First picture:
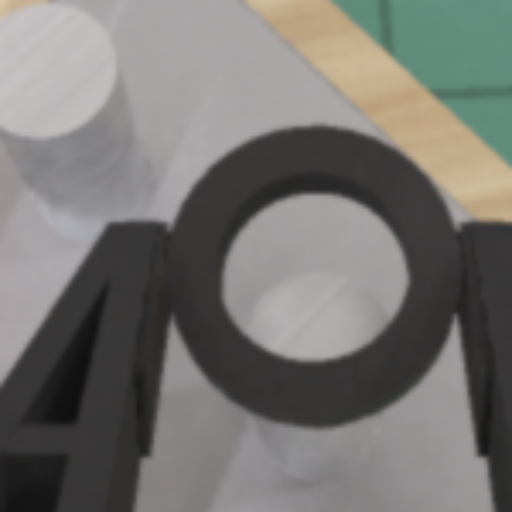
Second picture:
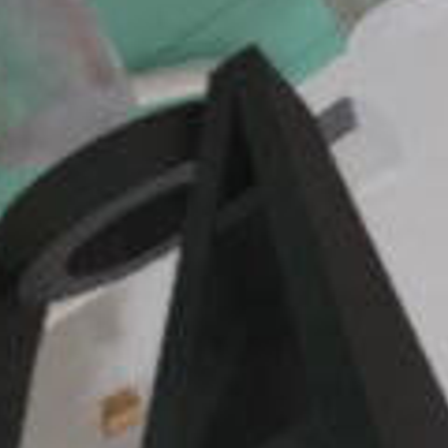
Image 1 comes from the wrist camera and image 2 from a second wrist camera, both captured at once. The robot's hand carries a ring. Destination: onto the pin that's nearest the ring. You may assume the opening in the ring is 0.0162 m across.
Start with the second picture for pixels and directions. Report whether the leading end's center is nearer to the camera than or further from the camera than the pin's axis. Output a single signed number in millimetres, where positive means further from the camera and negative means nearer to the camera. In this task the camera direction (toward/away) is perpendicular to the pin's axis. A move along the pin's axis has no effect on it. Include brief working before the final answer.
Leading end at (117, 175), pin at (66, 130)
Gap along the axis ≈ 4.5 mm
Pushed straight on, it lands at (98, 132)
Its miss has a component of 16.3 px further from the camera
Scale that way ≈ 3.77 px/mm
Offset = 16.3 / 3.77 = 4.3 mm
So: 4.3
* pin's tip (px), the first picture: (319, 349)
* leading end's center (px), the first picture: (315, 282)
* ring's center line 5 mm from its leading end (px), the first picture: (313, 266)
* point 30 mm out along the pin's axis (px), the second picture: (210, 446)
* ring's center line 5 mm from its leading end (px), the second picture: (142, 222)
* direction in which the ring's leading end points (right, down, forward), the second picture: [-0.50, -0.77, 0.41]
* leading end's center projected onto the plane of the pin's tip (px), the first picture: (315, 294)
